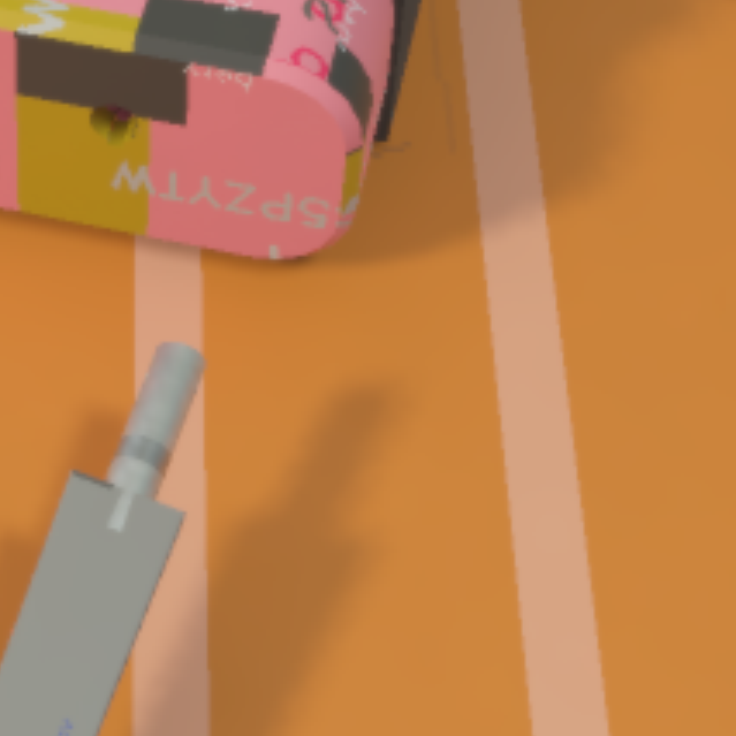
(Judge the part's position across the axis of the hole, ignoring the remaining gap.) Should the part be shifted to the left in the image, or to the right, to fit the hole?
It should be shifted to the left.
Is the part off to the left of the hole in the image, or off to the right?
It's off to the right.
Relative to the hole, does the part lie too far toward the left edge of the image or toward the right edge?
It lies too far toward the right edge.
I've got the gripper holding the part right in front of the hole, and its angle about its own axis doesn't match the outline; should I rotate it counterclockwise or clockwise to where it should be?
Rotate it 9° counterclockwise.
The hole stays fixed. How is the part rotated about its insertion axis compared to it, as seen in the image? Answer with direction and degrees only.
clockwise 9 degrees
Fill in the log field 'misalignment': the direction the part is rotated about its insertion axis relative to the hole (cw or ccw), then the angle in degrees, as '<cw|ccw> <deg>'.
cw 9
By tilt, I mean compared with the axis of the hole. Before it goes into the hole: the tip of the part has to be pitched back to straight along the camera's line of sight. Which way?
Away from the lens
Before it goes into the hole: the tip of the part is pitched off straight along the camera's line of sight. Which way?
Toward the lens
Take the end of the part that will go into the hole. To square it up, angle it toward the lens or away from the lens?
Away from the lens
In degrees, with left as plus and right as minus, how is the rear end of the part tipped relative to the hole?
+4°
